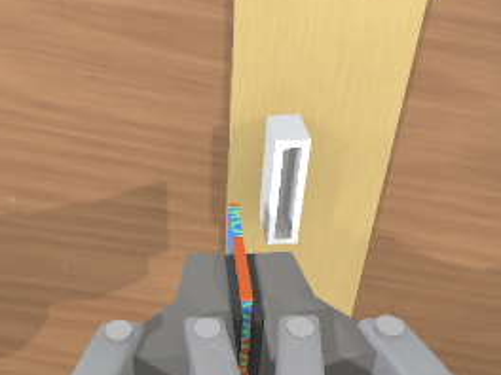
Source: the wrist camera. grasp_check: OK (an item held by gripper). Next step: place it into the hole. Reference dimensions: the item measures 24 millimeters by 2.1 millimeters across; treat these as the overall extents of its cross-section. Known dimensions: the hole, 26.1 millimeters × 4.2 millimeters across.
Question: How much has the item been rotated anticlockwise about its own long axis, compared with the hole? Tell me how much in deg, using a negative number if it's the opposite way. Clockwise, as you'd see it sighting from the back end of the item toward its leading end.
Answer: 0
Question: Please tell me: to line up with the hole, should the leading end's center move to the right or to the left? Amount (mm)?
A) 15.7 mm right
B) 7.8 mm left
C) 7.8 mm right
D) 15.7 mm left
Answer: A
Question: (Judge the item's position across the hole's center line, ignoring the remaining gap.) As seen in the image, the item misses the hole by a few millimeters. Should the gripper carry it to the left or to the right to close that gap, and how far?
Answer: To the right, 15.7 mm
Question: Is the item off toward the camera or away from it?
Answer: away
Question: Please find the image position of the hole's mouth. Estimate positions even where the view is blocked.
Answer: [287, 196]
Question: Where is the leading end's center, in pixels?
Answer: [231, 243]
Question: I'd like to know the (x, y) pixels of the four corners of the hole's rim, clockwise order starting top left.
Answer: [283, 148], [302, 147], [290, 239], [273, 239]
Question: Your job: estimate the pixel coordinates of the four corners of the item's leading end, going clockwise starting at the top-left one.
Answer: [228, 203], [237, 203], [233, 279], [225, 279]
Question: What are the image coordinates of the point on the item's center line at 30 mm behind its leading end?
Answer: [243, 336]
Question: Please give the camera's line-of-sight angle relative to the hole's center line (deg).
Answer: 35°
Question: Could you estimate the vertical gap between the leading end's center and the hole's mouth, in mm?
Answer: 3.7 mm
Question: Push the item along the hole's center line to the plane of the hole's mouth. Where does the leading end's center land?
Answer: [230, 234]
